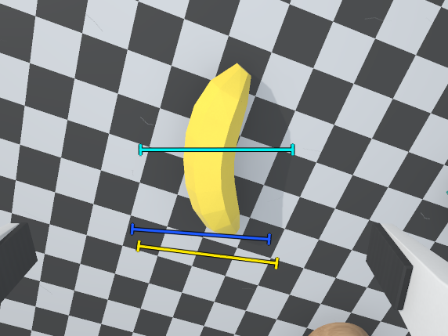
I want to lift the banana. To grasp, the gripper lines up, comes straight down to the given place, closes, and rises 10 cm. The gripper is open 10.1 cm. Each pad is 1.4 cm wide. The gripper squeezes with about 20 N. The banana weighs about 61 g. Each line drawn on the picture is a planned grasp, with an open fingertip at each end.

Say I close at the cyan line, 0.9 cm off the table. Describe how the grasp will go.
It's held firmly, and lifts cleanly.
